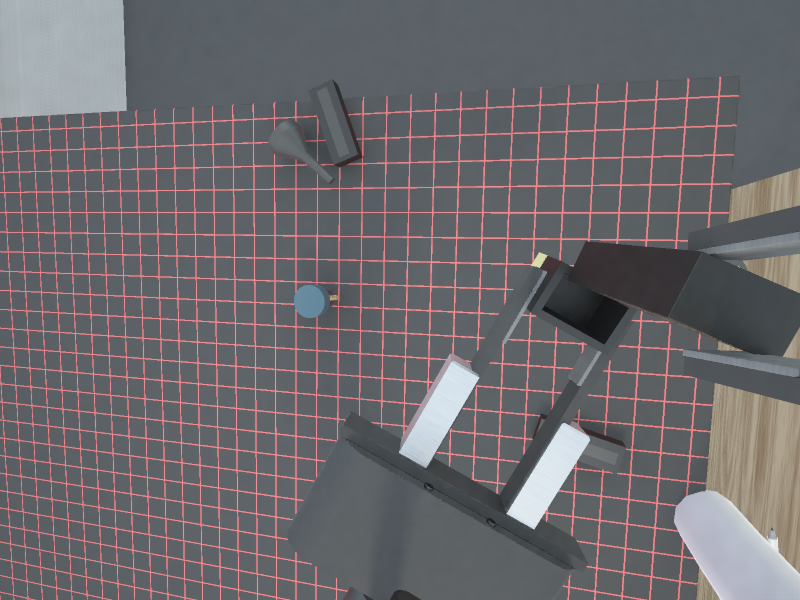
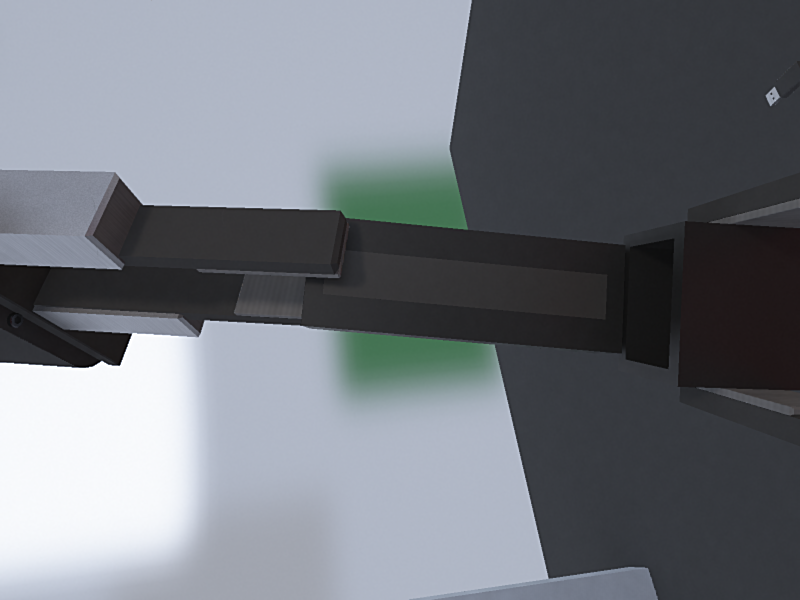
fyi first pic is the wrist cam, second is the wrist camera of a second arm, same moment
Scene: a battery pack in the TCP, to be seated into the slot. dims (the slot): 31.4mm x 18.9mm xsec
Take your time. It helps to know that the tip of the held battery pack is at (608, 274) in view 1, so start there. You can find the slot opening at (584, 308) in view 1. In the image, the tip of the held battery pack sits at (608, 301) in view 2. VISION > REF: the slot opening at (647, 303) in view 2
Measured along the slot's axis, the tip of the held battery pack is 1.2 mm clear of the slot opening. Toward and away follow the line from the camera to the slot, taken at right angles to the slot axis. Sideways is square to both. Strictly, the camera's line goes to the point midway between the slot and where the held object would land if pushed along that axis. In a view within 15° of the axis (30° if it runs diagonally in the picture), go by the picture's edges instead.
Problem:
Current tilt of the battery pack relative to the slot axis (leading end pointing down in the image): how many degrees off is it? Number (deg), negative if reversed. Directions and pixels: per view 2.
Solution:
3

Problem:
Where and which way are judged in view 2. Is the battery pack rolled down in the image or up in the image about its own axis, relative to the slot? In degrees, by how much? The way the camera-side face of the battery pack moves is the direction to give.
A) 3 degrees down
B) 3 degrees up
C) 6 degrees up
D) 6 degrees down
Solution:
C

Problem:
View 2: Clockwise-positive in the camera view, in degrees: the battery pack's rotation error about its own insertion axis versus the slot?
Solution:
-6°

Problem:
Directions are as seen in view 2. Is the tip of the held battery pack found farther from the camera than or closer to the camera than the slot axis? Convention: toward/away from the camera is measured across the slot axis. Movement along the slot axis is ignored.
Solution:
farther

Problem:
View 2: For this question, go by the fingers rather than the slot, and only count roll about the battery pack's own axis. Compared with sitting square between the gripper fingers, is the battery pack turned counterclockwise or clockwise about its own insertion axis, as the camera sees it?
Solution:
Clockwise

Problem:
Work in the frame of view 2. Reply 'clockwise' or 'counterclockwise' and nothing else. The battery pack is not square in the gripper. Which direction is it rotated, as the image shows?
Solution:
clockwise

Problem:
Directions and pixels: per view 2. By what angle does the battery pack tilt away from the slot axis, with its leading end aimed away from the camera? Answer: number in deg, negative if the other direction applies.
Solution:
-2

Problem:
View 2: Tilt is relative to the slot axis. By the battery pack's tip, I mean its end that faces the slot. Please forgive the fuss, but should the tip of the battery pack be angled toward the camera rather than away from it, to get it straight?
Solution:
No

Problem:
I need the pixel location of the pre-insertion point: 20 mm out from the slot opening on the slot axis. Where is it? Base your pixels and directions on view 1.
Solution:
(598, 318)

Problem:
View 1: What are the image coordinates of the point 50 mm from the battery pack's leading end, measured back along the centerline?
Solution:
(666, 289)

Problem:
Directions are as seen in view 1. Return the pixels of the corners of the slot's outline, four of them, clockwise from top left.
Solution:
(565, 272), (628, 307), (604, 344), (541, 309)

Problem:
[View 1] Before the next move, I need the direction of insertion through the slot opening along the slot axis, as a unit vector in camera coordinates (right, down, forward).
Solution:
[0.11, -0.16, 0.98]

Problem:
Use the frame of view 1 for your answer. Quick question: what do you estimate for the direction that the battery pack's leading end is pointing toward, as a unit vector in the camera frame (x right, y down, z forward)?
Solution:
[0.05, -0.15, 0.99]

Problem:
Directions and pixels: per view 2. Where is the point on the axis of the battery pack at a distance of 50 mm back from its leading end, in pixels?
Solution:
(440, 286)

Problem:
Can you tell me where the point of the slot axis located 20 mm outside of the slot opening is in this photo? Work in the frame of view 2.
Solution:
(573, 300)

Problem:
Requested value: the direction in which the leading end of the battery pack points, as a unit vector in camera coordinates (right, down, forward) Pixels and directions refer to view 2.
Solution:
[1.00, 0.09, 0.04]

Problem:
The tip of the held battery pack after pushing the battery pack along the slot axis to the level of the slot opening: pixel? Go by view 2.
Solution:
(612, 302)

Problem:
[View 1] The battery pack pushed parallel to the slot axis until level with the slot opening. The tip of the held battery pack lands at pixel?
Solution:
(608, 274)

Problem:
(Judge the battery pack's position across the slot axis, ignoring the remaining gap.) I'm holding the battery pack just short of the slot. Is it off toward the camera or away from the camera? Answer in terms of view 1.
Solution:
It's off away from the camera.

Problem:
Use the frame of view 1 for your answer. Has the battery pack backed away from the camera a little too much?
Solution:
Yes
